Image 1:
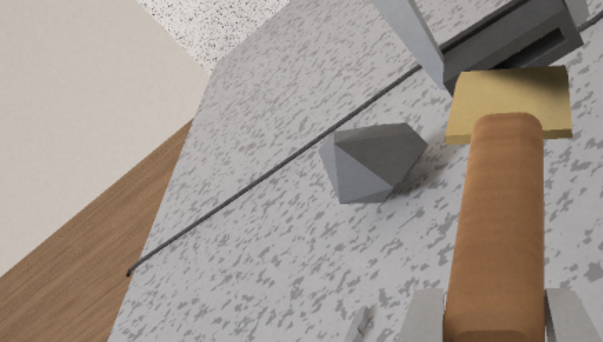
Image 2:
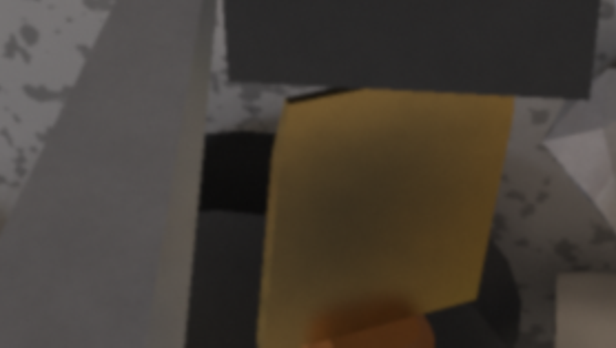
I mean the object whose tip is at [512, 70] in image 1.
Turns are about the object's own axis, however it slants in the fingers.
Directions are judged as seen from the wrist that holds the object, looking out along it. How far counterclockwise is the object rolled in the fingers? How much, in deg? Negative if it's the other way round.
6

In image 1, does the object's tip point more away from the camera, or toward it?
away

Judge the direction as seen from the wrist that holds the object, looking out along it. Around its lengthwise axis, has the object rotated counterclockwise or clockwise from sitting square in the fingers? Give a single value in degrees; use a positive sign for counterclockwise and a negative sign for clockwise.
6

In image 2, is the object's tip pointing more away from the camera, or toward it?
toward
